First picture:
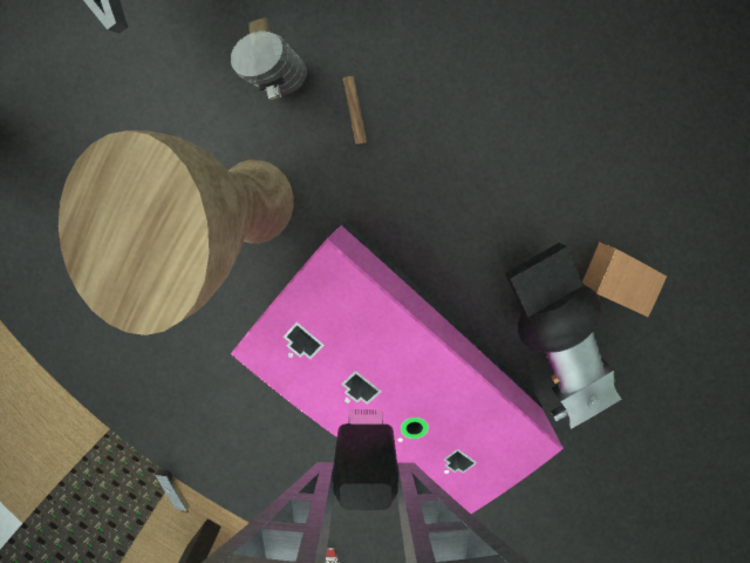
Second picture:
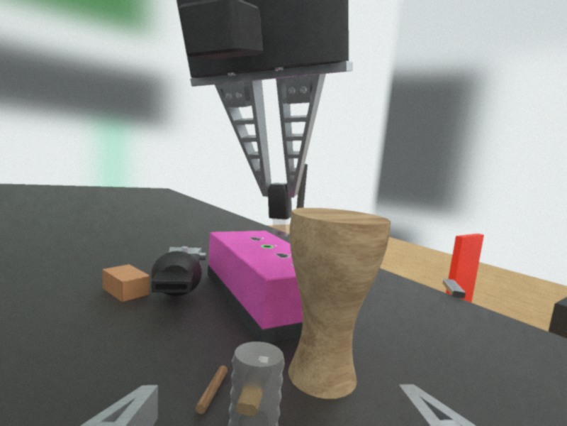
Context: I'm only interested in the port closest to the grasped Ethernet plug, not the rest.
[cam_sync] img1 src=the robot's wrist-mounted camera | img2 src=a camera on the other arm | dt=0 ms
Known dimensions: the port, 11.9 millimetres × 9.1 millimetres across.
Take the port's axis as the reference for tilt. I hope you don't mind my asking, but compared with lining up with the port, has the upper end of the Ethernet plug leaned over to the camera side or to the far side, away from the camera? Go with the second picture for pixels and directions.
Camera side

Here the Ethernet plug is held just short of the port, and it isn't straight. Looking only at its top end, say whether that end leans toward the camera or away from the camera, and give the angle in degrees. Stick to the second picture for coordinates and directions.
Toward the camera, 4.5°

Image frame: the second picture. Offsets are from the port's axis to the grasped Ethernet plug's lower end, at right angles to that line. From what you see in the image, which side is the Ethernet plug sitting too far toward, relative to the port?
The left

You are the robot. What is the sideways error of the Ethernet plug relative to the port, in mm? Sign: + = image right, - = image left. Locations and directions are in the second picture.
-2.2 mm

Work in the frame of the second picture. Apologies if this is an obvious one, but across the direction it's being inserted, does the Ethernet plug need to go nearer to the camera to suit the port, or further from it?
nearer

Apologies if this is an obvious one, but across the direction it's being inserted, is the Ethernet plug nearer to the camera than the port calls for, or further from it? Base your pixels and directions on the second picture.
further

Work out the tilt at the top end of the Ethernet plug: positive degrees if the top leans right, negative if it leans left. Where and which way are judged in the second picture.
-6.4°
